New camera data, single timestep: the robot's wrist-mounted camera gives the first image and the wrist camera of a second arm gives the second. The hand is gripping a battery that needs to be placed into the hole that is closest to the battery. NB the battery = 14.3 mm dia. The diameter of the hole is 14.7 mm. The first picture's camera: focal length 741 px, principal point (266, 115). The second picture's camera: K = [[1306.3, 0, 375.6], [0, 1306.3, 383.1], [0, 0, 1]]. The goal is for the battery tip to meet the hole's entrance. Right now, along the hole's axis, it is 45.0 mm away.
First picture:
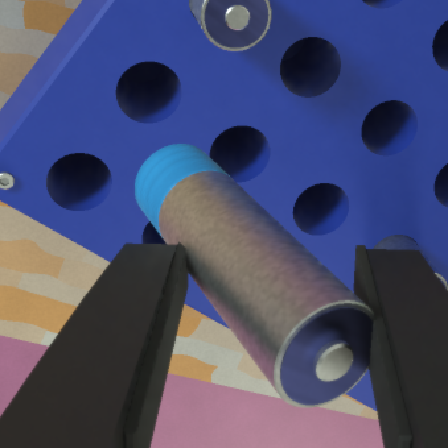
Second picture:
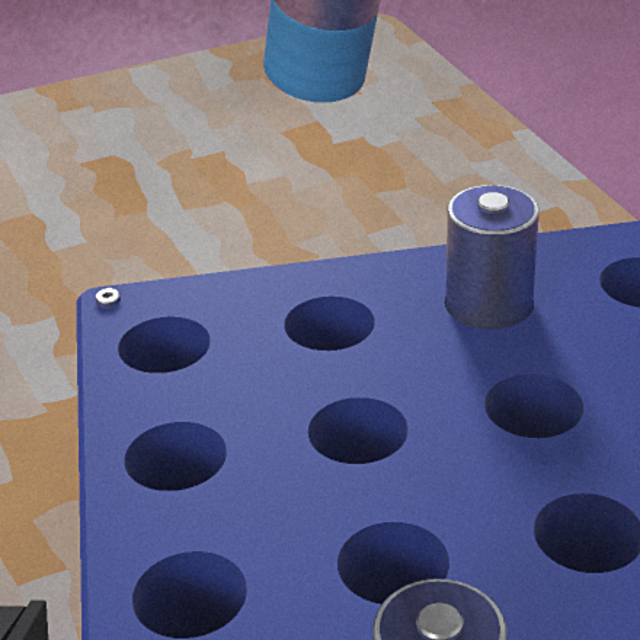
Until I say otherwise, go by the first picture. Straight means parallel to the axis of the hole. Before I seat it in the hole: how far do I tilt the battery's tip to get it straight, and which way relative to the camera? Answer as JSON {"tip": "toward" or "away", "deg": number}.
{"tip": "away", "deg": 4}
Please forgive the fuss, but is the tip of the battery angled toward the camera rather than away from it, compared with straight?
Yes
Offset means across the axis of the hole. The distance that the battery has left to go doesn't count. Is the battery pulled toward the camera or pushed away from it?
pushed
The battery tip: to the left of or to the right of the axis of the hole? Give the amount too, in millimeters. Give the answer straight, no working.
0.9 mm right
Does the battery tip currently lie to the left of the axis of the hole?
No
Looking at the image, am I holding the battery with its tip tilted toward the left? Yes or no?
Yes
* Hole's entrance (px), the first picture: (149, 92)
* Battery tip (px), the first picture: (174, 181)
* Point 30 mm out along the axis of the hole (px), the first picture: (160, 141)
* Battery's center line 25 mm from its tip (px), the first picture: (237, 252)
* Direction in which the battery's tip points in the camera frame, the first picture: [-0.46, -0.33, 0.82]
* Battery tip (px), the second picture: (314, 71)
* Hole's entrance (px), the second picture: (329, 322)
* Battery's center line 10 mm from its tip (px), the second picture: (323, 10)
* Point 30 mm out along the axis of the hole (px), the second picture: (320, 160)
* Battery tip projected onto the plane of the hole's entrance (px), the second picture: (328, 329)
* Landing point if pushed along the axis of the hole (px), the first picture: (154, 98)
